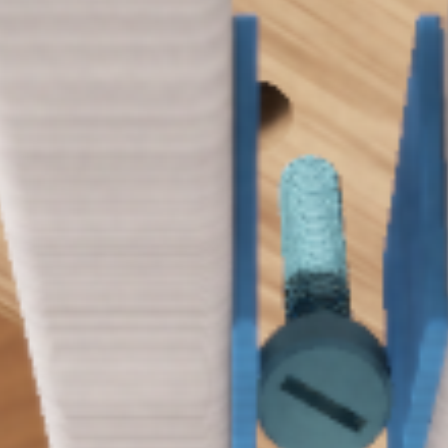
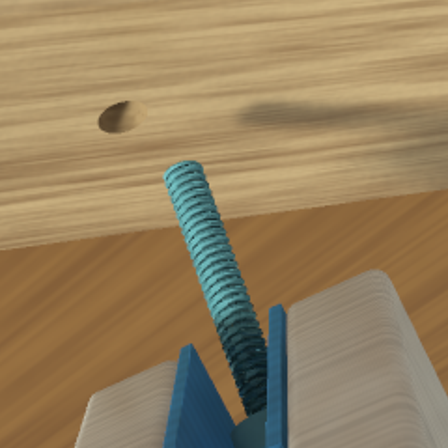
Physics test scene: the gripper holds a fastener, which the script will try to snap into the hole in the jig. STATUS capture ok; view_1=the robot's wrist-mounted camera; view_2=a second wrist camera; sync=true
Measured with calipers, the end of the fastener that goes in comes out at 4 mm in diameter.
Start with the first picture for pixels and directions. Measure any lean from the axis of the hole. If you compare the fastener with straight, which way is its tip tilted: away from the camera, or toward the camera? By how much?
Toward the camera, 2 degrees

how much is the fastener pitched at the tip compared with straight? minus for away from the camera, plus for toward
+2°

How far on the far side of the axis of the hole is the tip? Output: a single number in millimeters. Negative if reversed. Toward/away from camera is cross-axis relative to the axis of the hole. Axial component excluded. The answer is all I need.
2

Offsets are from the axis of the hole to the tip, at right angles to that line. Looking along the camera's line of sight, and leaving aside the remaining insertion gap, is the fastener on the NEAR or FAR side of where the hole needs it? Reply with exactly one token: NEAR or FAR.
FAR

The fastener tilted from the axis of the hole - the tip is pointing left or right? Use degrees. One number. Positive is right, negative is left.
0
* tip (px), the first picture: (309, 182)
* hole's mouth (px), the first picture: (255, 116)
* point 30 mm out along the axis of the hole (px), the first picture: (259, 298)
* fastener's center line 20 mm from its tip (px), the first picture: (318, 319)
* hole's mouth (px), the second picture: (122, 117)
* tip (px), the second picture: (182, 171)
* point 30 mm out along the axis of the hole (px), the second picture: (211, 385)
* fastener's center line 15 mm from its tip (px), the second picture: (230, 305)
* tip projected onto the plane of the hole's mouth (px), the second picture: (161, 110)
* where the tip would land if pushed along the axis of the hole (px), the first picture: (306, 141)

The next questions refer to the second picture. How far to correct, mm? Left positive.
4 mm

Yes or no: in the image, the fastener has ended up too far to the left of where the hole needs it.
No

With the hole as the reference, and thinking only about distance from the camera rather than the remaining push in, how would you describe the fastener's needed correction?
Closer to the camera

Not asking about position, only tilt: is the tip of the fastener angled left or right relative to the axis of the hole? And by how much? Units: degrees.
0 degrees
